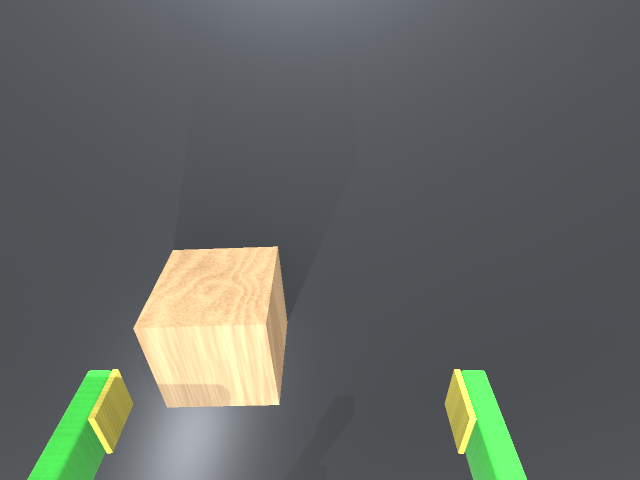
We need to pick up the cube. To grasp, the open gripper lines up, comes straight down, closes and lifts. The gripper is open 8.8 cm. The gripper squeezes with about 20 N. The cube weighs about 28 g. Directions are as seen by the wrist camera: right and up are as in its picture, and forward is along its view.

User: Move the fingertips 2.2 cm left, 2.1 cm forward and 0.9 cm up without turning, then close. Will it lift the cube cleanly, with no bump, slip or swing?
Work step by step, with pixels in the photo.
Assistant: Open fingertips: [87, 337] and [359, 336]
Their height above the table: 2.2 cm
Way in: clear.
The fingers overlap it by 1.4 cm from their tips.
Width at the pads: 3.5 cm
Once gripped, the pads press on it head-on.
Weight: about 28 g
Center of mass: [224, 324], 0.2 cm horizontally from the middle of where it's gripped
The pads can hold that.
Answer: Yes.

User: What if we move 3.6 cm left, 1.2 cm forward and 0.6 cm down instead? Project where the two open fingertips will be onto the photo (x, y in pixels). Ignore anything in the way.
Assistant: [26, 393] and [316, 393]

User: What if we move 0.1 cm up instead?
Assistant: [126, 383] and [448, 383]

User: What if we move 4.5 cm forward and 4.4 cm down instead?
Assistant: [181, 461] and [412, 461]
